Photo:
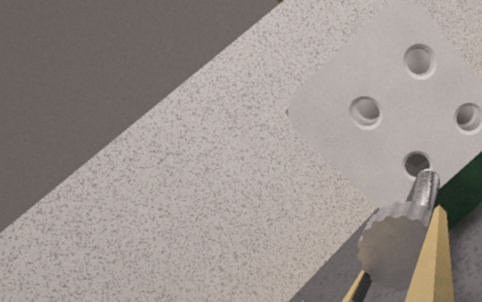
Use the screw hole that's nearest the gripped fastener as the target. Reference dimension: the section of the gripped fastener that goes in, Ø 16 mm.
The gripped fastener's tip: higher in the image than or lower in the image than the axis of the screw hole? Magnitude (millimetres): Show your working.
Tip at [428, 180], screw hole at [417, 166]
Gap along the axis ≈ 4.4 mm
Pushed straight in, it lands at [427, 178]
Its miss has a component of 12.9 px toward the bottom of the picture
Scale that way ≈ 1.48 px/mm
Offset = 12.9 / 1.48 = 8.7 mm
=> 8.7 mm lower

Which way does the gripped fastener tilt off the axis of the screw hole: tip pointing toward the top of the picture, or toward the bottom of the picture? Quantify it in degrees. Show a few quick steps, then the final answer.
Tip at [428, 180]
50 mm back along its center line: [417, 211]
If it were straight, that would be at [433, 205]
The difference has a component of 5.3 px toward the bottom of the picture
At about 1.75 px/mm, that's 5.3 / 1.75 = 3.0 mm
Its rear end leans asin(3.0 / 50) = 3° that way, so its tip points toward the top of the picture
=> 3 deg up

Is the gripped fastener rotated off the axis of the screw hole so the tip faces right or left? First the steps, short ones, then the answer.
Tip at [428, 180]
50 mm back along its center line: [417, 211]
If it were straight, that would be at [433, 205]
The difference has a component of 16.7 px left
At about 1.87 px/mm, that's 16.7 / 1.87 = 8.9 mm
Its rear end leans asin(8.9 / 50) = 10° that way, so its tip points right
=> right
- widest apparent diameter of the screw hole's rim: 25 px
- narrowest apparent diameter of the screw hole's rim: 24 px
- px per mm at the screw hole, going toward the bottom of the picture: 1.5
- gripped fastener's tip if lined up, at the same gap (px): [417, 167]
